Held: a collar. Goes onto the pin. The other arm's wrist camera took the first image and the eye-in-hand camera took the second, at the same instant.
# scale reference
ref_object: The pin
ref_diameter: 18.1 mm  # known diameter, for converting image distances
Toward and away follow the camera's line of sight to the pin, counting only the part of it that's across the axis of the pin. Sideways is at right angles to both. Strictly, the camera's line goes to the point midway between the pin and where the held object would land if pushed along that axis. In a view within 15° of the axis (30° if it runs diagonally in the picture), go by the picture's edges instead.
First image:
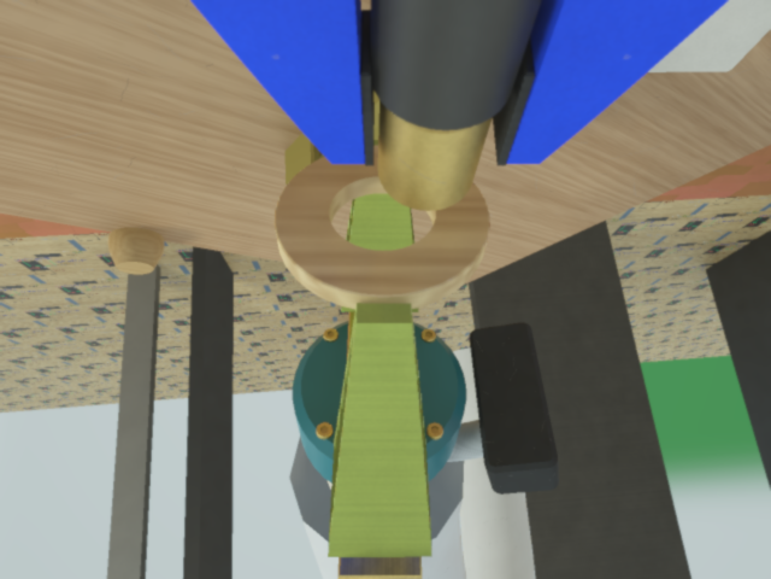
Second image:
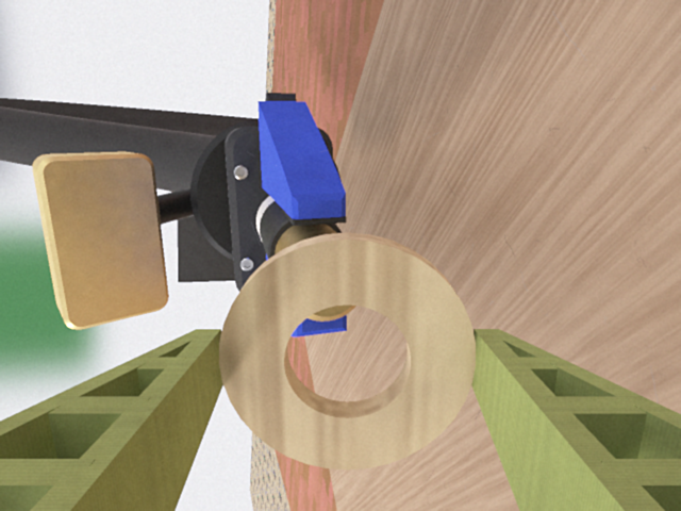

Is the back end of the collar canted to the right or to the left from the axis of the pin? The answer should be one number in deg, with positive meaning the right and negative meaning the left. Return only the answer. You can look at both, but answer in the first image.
+2.0

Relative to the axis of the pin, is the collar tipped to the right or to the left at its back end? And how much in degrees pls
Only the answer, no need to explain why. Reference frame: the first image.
2.0° right

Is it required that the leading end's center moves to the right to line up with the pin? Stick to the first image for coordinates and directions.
yes

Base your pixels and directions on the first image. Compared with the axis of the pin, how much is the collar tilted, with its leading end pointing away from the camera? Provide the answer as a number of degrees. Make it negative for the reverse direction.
+15.1

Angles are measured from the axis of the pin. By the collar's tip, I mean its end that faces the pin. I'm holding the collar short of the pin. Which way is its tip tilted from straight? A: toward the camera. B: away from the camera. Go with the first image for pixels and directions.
B
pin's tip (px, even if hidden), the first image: (425, 175)
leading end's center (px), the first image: (382, 211)
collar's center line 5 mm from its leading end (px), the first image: (382, 227)
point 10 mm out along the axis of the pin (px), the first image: (420, 203)
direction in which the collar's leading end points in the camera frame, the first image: [0.02, -0.62, -0.78]
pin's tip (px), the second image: (329, 286)
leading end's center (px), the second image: (347, 349)
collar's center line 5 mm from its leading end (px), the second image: (347, 363)
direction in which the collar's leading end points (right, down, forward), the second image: [0.00, -0.27, 0.96]
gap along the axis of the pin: 13.7 mm
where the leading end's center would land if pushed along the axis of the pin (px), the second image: (330, 319)
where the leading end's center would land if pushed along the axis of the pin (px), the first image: (384, 173)
